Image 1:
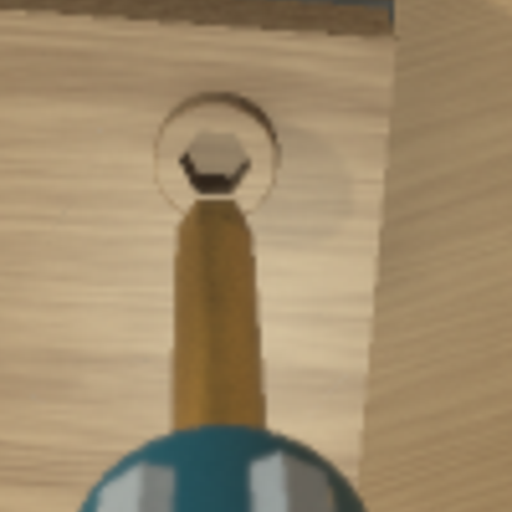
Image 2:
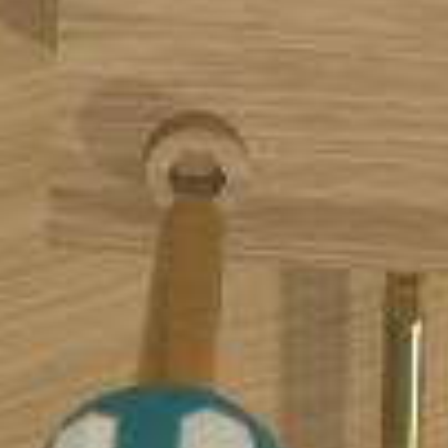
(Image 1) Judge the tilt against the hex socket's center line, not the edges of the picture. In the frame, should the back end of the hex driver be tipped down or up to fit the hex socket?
up
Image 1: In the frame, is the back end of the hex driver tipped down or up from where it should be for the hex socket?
down
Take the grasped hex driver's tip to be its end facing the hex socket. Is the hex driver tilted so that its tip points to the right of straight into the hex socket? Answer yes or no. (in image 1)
no
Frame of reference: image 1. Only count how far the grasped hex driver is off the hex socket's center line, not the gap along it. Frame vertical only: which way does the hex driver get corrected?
Toward the top
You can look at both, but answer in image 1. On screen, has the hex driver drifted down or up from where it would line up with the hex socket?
Down
